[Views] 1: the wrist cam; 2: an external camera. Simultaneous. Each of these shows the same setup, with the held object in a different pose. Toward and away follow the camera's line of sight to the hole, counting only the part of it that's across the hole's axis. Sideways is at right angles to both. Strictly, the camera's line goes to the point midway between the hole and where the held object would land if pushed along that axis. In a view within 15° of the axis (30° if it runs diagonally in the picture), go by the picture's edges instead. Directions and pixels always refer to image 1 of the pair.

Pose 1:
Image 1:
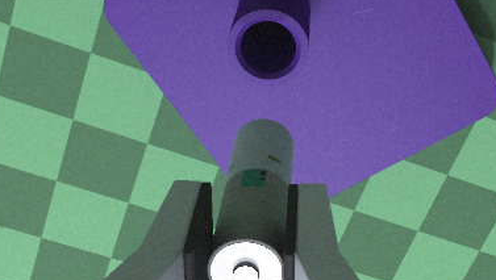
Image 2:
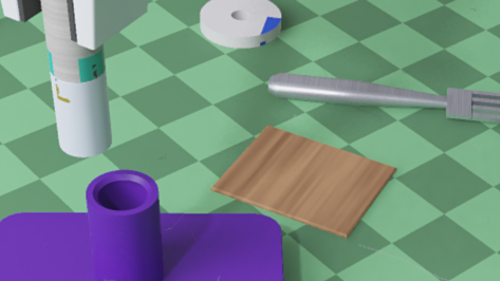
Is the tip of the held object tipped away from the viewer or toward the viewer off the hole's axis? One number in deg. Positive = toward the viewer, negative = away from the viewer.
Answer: 0
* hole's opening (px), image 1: (267, 49)

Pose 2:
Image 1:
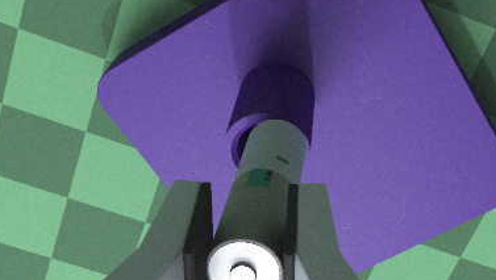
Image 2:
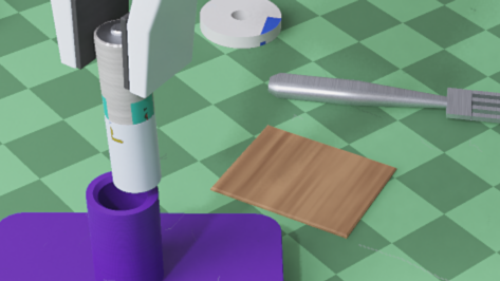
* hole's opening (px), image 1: (266, 152)

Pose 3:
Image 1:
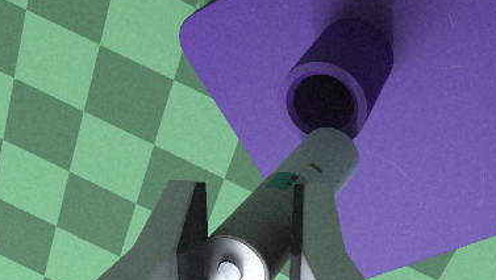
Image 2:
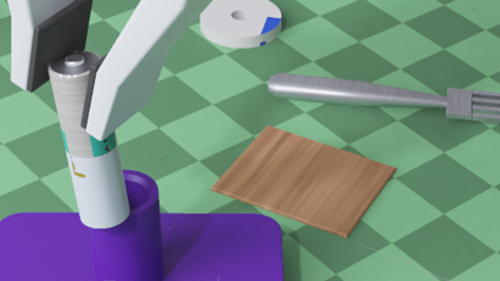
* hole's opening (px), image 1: (321, 105)

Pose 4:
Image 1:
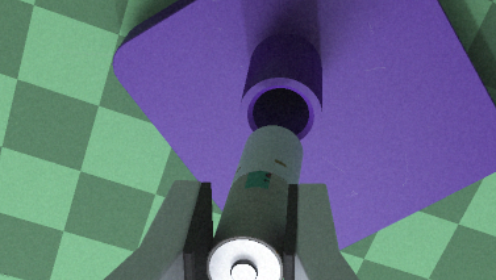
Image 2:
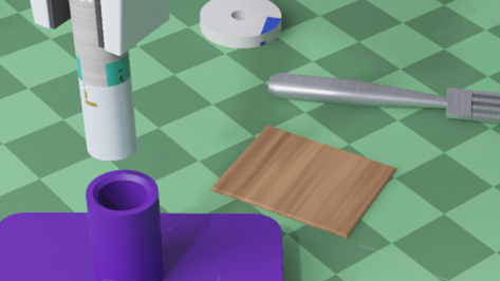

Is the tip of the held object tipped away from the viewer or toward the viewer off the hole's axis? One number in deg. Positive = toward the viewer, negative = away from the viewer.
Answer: -2
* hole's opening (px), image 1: (280, 116)
